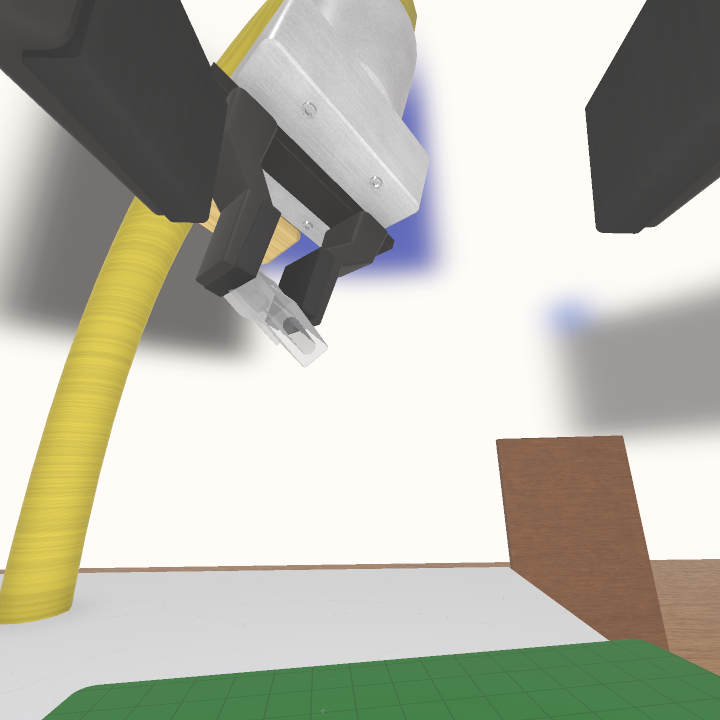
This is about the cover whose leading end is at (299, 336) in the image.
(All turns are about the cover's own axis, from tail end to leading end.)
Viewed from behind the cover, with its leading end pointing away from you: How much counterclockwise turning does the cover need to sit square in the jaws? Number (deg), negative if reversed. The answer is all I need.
-19
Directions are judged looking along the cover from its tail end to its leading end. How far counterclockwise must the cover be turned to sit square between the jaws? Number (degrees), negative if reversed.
-19
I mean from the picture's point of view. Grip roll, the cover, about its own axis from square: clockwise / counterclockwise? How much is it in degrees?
Clockwise, 19°
